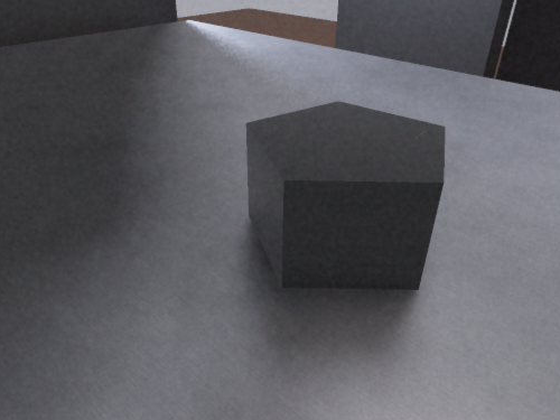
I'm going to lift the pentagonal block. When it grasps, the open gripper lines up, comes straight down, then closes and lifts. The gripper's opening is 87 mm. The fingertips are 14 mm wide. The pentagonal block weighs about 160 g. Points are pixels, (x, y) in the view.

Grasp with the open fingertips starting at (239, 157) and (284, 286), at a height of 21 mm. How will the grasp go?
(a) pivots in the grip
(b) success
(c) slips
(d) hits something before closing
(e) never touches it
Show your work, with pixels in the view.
Way in: clear.
The fingers overlap it by 23 mm from their tips.
They meet a corner or a slope.
That's too steep for friction to hold.
Answer: c
